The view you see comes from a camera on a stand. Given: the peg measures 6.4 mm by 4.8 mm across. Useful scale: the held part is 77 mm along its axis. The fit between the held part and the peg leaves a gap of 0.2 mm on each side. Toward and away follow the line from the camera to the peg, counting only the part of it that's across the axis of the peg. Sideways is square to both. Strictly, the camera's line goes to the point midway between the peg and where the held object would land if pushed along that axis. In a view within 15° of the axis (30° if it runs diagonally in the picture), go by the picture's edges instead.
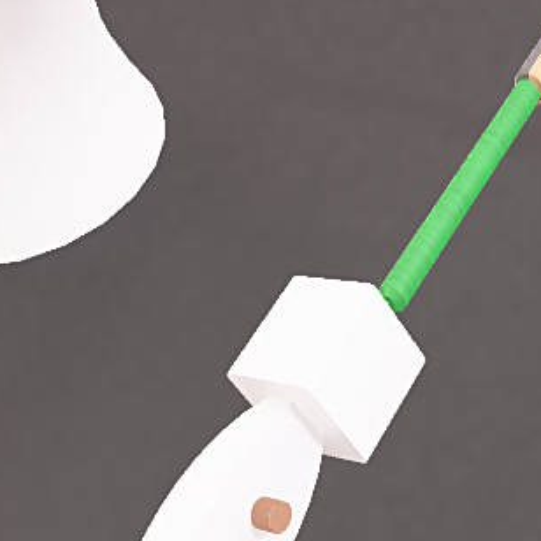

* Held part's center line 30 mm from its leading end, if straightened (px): (248, 485)

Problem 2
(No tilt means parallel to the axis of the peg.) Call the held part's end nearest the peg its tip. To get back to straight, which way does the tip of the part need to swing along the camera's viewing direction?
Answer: Away from the camera

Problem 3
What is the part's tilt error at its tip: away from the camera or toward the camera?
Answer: The tip is off by 4.3° toward the camera.
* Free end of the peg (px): (388, 304)
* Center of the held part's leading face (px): (360, 318)
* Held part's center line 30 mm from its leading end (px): (249, 492)
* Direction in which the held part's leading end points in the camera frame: [0.44, -0.71, 0.54]
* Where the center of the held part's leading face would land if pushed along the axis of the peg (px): (399, 259)

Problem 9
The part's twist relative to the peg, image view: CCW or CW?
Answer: CCW

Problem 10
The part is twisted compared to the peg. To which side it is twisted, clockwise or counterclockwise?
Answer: Counterclockwise

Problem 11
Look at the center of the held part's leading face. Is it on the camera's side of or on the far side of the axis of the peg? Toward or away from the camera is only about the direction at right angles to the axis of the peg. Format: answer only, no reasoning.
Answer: Camera's side

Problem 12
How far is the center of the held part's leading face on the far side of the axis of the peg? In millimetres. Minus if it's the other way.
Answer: -12.8
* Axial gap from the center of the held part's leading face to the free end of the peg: 12.1 mm
